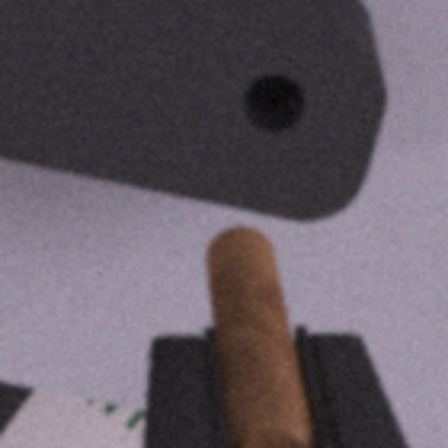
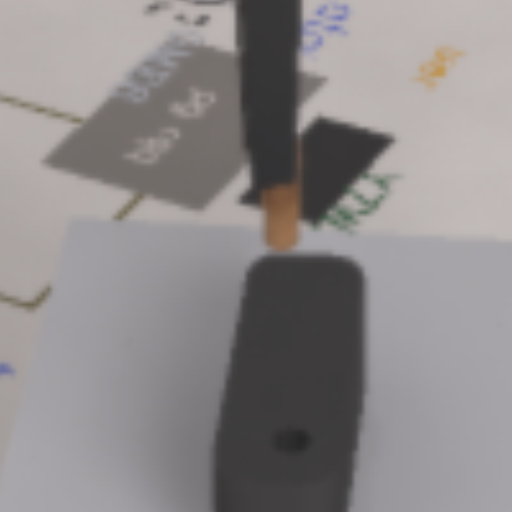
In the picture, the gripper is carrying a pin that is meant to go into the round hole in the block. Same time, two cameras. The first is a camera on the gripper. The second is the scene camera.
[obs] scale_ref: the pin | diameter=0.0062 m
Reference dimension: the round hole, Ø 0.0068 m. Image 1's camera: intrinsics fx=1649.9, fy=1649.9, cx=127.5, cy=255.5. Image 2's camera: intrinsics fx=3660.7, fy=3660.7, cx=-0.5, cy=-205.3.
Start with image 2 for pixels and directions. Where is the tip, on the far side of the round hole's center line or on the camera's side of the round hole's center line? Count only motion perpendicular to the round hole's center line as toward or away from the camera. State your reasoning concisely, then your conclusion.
Image 2: tip at [281, 241], round hole at [290, 440]
Image 1: tip at [239, 255], round hole at [274, 103]
Let g be the gap along the axis, d the offset away from image 2's camera, and s the offset to the right in image 2
s ≈ -0.8 mm
In image 2 it looks 33.4 mm out along the axis: 0.79 g + 0.62 d = 33.4
In image 1 it looks -3.5 mm across the axis (right is positive): -0.99 d + 0.15 s = -3.5
Solving: g = 39.6 mm, d = 3.4 mm
So: Far side
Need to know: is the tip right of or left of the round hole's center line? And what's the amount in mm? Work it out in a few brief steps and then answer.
Tip at [281, 241], round hole at [290, 440]
Gap along the axis ≈ 39.8 mm
Pushed straight in, it lands at [285, 428]
Its miss has a component of 4.5 px left
Scale that way ≈ 5.73 px/mm
Offset = 4.5 / 5.73 = 0.8 mm
So: 0.8 mm left
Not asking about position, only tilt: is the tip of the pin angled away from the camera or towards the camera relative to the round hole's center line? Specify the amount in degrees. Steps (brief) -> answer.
Tip at [281, 241]
10 mm back along its center line: [280, 195]
If it were straight, that would be at [279, 192]
The difference has a component of 2.5 px towards the camera
At about 3.36 px/mm, that's 2.5 / 3.36 = 0.7 mm
Its back end leans asin(0.7 / 10) = 4° that way, so its tip points away from the camera
So: 4° away
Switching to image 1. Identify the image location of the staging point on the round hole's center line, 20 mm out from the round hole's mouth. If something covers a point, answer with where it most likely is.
[276, 169]
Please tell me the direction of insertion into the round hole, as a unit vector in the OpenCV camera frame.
[0.07, -0.41, 0.91]
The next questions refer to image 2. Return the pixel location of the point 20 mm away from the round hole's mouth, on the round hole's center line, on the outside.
[288, 347]
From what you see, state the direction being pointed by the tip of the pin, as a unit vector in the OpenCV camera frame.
[0.05, 0.84, 0.53]
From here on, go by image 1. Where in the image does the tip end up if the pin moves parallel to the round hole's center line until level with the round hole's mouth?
[242, 107]
